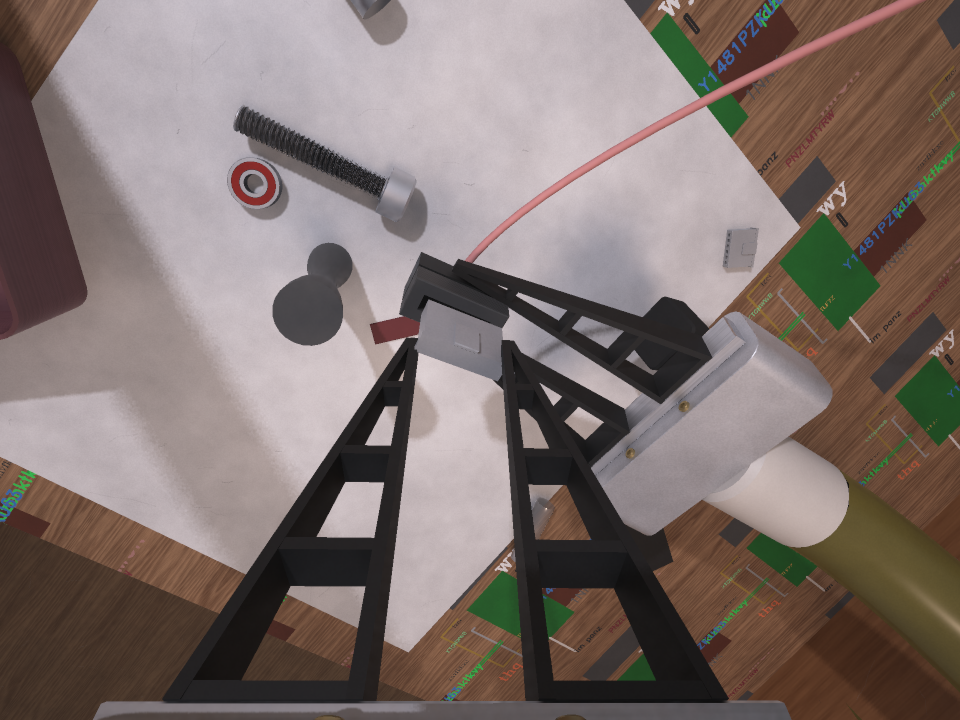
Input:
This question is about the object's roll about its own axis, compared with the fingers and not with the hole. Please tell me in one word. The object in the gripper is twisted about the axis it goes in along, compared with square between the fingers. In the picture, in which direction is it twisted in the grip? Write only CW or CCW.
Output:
CW
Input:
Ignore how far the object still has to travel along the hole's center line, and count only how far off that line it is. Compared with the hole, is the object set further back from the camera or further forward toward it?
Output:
Further forward
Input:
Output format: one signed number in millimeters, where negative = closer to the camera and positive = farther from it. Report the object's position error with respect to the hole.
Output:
-10
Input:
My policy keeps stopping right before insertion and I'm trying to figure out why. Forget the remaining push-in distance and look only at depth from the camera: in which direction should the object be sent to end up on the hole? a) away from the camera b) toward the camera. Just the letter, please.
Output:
a
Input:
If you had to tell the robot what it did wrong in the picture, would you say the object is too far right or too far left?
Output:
I'd say it's too far right.
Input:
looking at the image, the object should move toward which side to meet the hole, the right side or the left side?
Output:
the left side
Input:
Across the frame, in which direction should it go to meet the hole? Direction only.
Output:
left
